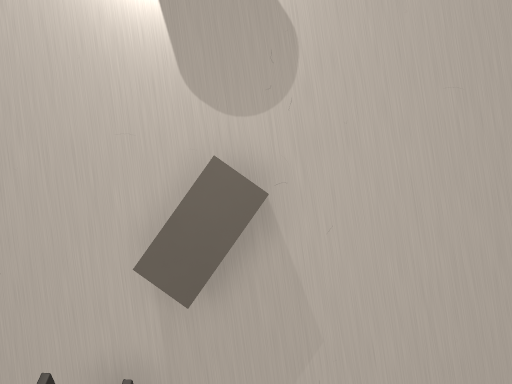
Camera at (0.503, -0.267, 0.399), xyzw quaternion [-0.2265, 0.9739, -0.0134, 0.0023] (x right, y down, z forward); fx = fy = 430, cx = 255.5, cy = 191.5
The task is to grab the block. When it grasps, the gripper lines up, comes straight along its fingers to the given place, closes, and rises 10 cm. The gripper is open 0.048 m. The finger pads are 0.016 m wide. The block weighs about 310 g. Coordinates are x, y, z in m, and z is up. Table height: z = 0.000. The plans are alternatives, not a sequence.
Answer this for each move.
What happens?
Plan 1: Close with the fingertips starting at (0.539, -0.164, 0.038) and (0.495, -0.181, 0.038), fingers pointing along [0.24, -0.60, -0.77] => It slips out as the fingers close.
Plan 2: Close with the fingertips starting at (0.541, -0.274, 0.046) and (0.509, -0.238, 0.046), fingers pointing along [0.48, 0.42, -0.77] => A finger hits the block on the way in.
